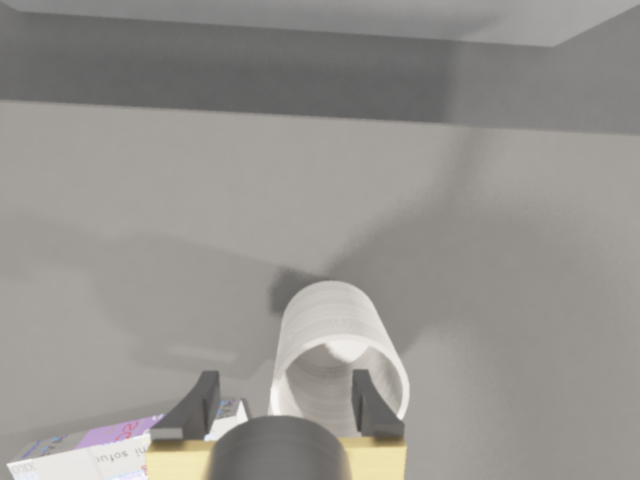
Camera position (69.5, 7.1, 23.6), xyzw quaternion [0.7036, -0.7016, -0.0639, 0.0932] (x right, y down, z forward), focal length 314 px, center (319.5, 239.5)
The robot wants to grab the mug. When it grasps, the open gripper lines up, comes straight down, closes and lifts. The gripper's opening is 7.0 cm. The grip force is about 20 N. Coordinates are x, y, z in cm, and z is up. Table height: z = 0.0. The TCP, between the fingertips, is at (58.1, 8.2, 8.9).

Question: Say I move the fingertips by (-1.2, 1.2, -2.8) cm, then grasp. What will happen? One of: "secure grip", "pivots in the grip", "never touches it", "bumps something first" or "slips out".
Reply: secure grip

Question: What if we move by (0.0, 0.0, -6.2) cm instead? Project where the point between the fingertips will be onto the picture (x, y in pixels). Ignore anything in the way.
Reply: (291, 328)

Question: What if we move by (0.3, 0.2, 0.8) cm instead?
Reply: (281, 392)

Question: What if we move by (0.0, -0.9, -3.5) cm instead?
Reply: (303, 349)

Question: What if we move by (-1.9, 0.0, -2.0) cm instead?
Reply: (289, 390)
